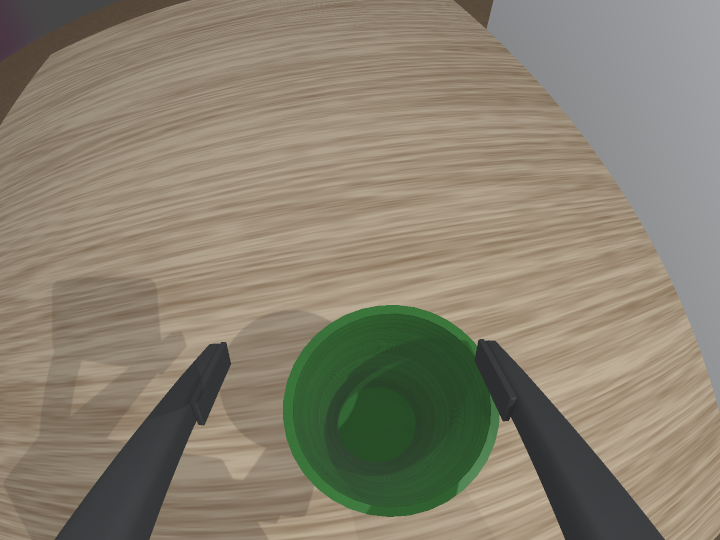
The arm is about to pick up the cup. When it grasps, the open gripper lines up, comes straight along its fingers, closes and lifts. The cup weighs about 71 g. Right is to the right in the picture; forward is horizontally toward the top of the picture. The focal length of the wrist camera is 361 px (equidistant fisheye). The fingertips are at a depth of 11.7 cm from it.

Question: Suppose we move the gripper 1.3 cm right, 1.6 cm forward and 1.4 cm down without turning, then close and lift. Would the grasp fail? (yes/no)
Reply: yes
